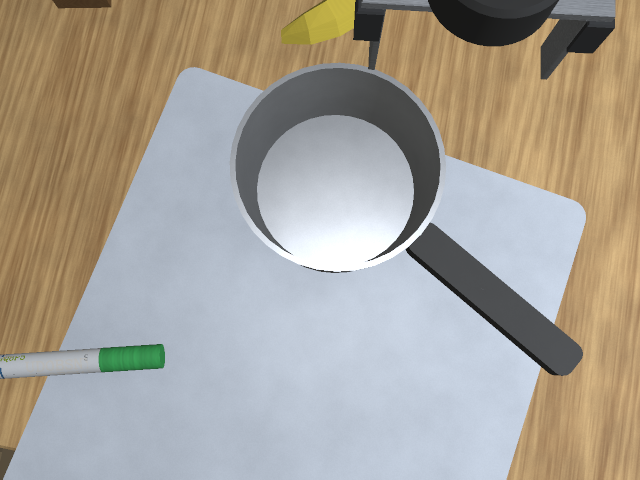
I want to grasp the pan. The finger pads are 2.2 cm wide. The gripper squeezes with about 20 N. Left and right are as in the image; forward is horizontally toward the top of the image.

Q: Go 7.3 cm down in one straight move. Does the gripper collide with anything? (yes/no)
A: yes
